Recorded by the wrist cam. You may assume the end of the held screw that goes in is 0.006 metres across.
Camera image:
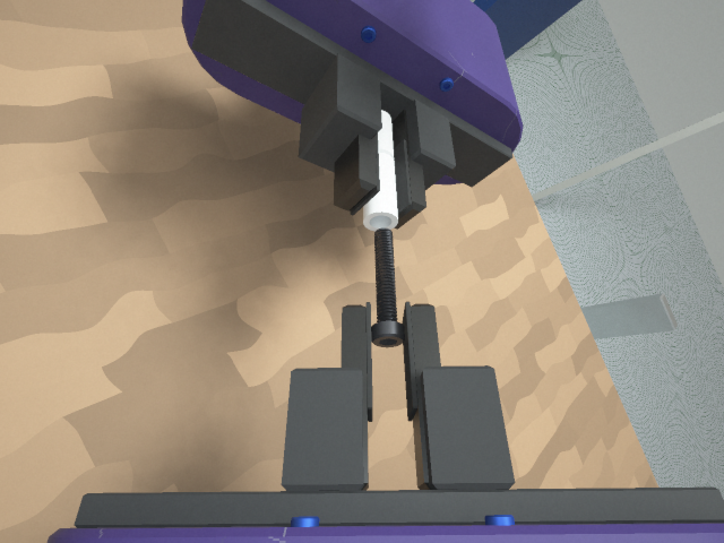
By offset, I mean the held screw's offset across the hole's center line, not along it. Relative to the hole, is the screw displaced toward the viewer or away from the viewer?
Away from the viewer

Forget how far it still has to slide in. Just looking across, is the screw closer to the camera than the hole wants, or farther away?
farther away

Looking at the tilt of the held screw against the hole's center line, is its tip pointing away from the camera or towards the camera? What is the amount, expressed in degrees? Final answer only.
4° away

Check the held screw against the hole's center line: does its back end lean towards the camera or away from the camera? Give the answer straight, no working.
towards

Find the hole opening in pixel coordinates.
(380,222)

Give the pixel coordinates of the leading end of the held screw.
(383,232)

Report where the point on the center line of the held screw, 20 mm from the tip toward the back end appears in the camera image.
(385,287)

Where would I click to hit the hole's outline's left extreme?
(369,222)

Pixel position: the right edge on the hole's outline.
(391,221)

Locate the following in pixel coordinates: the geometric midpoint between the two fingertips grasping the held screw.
(387,313)

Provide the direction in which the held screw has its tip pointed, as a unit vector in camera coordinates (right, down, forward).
[-0.01, -0.85, 0.52]

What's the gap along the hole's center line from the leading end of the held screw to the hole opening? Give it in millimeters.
2.0 mm

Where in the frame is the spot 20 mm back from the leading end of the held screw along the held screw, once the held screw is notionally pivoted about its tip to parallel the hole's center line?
(385,289)

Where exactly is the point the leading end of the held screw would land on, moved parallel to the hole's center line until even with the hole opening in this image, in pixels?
(383,227)
